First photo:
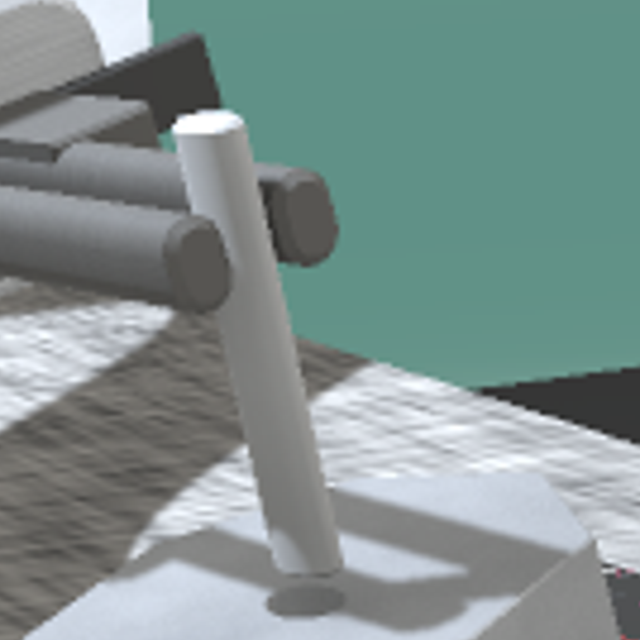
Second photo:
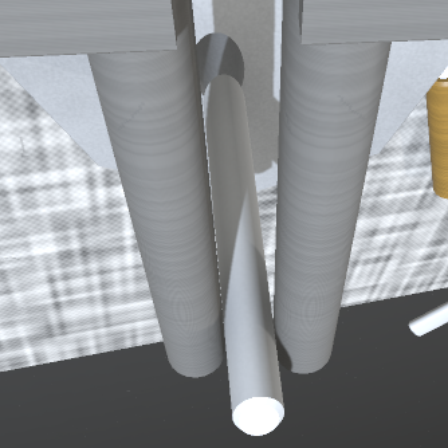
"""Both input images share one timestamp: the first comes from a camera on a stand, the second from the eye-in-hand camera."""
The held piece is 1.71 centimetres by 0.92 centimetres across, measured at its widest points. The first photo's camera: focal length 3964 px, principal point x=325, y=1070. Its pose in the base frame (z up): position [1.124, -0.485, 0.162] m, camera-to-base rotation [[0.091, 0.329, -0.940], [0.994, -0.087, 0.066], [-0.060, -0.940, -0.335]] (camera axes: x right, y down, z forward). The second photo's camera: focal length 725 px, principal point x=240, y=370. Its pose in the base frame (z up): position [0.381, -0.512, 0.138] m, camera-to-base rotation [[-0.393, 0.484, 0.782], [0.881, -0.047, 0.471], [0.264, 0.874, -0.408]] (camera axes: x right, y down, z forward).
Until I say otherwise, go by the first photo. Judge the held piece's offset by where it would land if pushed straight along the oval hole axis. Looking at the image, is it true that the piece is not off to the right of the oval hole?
No

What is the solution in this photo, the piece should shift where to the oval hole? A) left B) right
A

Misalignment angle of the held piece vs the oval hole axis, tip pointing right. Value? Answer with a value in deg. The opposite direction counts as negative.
-3

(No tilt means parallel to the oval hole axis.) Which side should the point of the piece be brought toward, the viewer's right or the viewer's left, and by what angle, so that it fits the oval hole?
The viewer's right, 3°

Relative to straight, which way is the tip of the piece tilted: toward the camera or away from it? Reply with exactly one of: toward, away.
toward

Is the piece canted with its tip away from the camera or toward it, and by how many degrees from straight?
Tip toward the camera, 2°

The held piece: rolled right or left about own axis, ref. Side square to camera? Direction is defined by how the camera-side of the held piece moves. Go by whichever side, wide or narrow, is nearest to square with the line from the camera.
Right

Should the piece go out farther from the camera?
Yes

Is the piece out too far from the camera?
No
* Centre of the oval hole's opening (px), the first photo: x=305, y=602
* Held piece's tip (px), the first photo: x=310, y=568
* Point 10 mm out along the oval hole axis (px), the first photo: x=289, y=547
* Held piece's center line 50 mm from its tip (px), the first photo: x=242, y=276
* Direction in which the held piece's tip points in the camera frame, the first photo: [0.22, 0.89, 0.40]
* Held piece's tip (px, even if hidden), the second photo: x=224, y=102
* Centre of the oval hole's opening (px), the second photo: x=218, y=69
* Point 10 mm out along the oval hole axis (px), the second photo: x=218, y=104
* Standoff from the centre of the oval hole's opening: 6.2 mm
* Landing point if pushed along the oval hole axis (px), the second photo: x=223, y=80
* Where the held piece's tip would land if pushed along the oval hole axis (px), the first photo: x=320, y=602
